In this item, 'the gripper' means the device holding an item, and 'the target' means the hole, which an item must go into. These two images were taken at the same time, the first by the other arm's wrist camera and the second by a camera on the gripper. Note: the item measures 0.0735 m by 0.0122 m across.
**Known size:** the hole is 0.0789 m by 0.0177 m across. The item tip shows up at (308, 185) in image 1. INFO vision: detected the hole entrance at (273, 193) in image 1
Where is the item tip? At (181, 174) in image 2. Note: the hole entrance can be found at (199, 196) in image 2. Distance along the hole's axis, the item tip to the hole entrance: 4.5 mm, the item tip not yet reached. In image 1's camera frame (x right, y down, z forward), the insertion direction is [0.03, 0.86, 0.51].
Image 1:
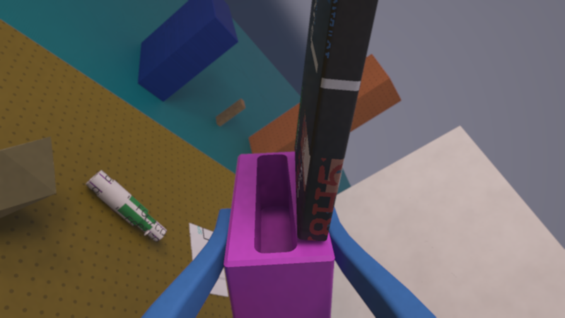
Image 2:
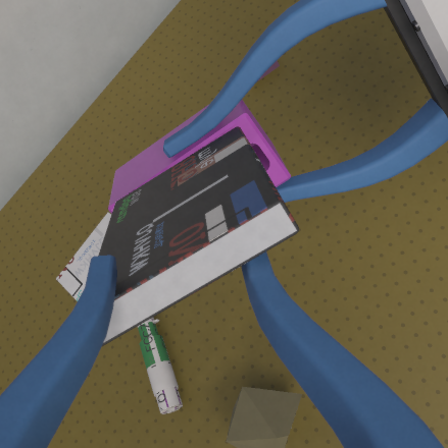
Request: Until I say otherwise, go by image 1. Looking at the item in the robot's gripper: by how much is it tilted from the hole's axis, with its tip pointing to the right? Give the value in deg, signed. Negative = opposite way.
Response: -7

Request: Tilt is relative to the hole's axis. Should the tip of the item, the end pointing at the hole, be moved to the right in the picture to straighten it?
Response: Yes

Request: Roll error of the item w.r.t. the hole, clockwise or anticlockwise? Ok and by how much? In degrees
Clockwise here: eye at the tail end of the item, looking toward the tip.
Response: Clockwise, 3°

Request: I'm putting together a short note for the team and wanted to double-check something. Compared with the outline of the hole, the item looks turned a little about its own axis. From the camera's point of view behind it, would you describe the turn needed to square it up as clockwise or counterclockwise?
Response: Counterclockwise

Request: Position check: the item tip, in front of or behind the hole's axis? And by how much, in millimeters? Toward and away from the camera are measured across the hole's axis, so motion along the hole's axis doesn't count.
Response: Behind, 0.4 mm

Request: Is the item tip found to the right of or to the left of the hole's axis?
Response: Right

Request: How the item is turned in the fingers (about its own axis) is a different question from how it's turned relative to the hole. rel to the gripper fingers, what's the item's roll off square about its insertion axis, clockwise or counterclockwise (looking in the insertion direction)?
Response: counterclockwise

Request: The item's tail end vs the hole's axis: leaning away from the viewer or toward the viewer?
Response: Toward

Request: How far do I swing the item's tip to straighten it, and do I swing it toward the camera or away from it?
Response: 2°, toward the camera
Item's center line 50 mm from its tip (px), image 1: (322, 87)
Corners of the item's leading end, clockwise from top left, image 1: (294, 145), (315, 147), (327, 241), (297, 239)
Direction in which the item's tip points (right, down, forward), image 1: [-0.08, 0.84, 0.54]
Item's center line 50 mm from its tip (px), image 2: (182, 207)
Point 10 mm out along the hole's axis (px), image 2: (201, 204)
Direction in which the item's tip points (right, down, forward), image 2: [-0.02, -0.30, 0.95]
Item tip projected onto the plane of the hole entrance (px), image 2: (181, 171)
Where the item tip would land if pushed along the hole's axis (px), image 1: (307, 192)

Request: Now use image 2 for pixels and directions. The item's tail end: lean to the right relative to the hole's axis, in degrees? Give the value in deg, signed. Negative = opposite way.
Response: -1

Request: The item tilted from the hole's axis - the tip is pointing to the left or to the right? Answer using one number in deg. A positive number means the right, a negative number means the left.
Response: 1

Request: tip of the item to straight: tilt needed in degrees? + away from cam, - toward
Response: -7°

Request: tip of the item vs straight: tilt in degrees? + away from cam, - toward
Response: +7°
